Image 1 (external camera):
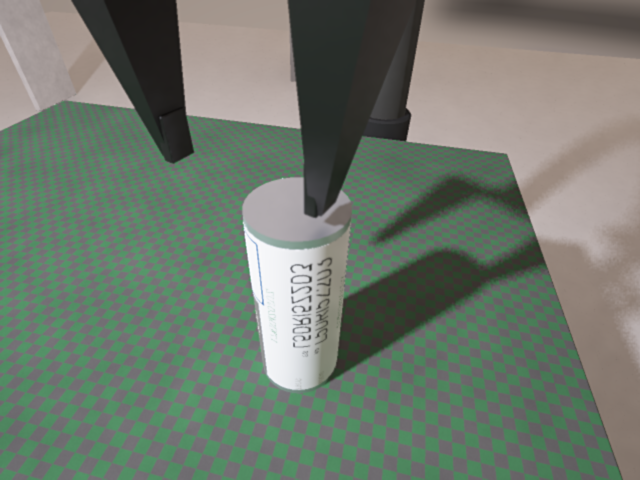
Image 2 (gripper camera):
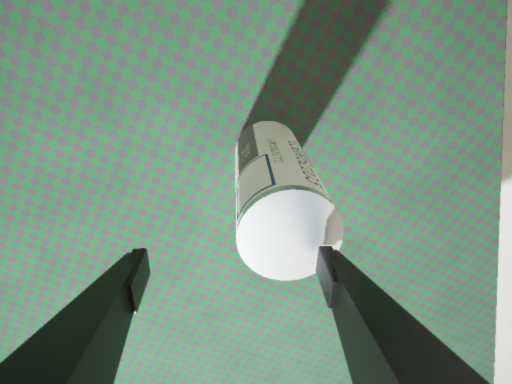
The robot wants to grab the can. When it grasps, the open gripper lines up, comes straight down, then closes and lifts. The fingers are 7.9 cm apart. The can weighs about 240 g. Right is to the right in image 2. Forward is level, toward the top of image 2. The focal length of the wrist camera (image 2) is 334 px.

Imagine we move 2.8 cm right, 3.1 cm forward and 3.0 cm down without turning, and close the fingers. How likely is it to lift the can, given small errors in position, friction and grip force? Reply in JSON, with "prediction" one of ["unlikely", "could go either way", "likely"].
{"prediction": "unlikely"}

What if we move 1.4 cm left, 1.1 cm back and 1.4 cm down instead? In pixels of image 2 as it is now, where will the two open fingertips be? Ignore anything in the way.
[130, 262] and [282, 260]

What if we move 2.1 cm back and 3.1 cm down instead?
[166, 257] and [302, 256]
